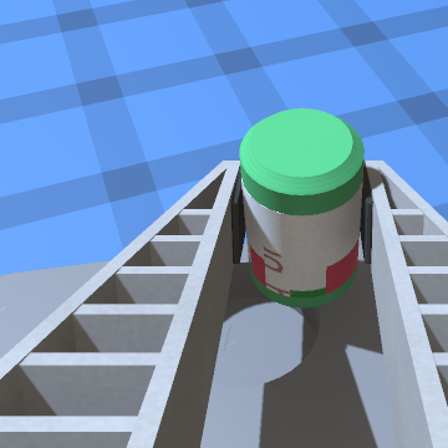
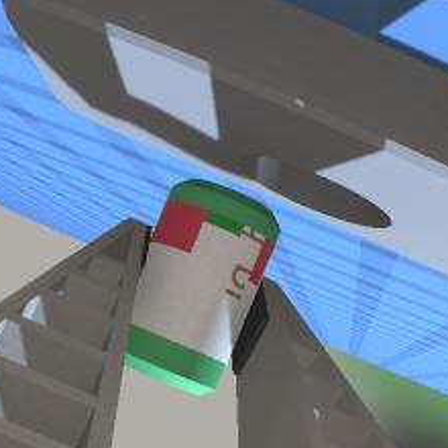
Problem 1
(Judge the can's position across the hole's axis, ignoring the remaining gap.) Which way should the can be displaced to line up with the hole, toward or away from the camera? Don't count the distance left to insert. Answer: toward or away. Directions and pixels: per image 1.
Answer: toward
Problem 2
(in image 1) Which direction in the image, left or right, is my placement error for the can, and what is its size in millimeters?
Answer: Right, 12 mm
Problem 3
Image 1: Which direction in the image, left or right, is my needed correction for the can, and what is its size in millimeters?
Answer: Left, 12 mm
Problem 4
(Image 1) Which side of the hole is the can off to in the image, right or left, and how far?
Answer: Right, 12 mm
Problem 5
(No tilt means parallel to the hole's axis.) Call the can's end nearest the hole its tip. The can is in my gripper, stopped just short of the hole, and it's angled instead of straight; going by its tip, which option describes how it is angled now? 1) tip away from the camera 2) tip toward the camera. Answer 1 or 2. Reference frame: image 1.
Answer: 1
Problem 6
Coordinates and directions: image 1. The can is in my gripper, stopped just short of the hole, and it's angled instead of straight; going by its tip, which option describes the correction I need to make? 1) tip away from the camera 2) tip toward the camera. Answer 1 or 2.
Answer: 2
